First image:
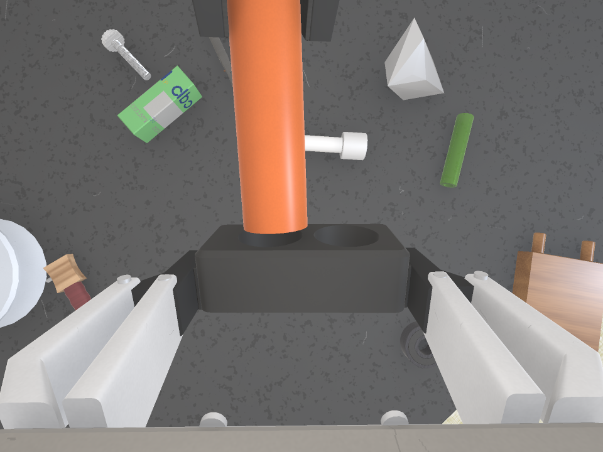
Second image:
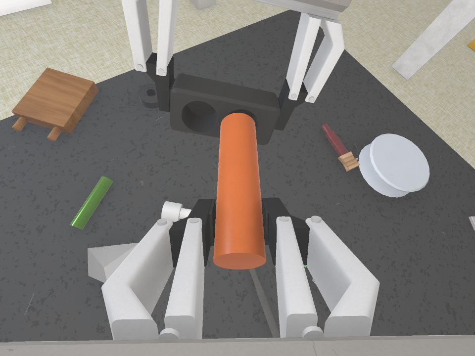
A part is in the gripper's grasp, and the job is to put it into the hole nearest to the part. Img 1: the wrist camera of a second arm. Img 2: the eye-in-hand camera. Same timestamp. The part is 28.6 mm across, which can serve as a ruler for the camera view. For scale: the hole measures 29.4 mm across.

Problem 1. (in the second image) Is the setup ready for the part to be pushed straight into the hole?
Not yet. Swing the part's tail end 6 deg closer to the camera, pivoting on its tip. Move the part 2.4 mm right and 1.1 mm farther from the camera. Then slide it straight in.

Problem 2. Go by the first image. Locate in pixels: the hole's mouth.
(270, 235)

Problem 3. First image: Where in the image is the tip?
(275, 226)

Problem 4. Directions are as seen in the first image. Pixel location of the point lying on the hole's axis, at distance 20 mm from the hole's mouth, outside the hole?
(268, 191)

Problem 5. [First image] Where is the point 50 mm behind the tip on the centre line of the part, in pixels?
(269, 109)

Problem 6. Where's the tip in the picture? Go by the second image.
(237, 126)

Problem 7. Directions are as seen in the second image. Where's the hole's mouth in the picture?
(240, 125)

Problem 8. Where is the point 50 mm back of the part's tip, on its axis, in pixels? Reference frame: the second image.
(238, 175)

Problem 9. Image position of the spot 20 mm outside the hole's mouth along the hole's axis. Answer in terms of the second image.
(241, 139)

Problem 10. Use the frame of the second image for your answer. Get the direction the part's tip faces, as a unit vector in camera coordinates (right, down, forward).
[-0.01, -0.80, 0.60]

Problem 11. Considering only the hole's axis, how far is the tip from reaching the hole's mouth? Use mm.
4.3 mm

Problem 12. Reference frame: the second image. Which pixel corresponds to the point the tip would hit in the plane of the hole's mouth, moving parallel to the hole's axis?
(237, 123)

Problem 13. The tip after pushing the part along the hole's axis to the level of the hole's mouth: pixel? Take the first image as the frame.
(276, 235)
